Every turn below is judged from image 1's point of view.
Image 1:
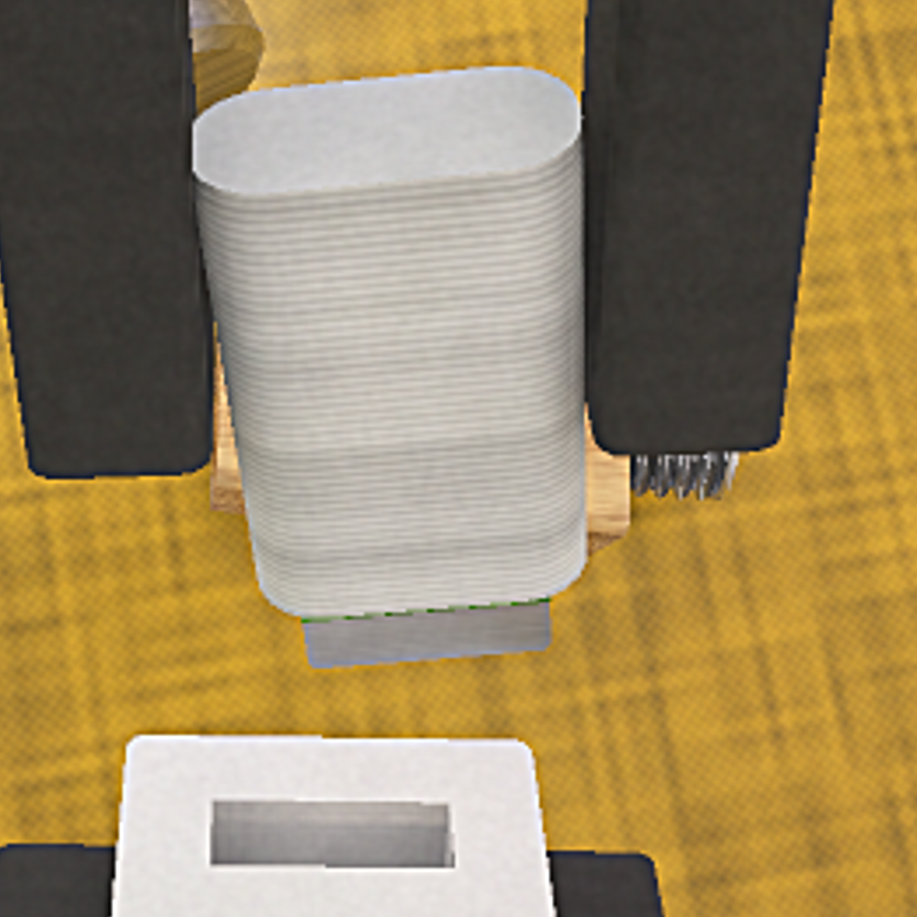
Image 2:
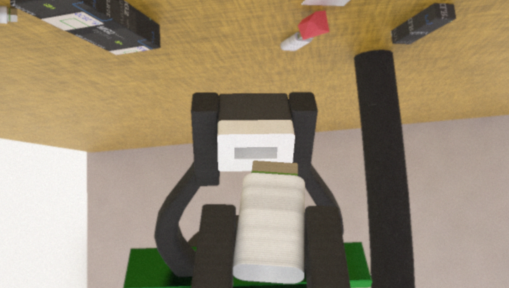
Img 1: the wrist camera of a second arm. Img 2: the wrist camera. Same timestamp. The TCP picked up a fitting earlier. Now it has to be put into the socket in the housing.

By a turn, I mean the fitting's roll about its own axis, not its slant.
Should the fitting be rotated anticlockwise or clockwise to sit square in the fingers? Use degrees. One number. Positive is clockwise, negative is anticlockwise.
+0.2
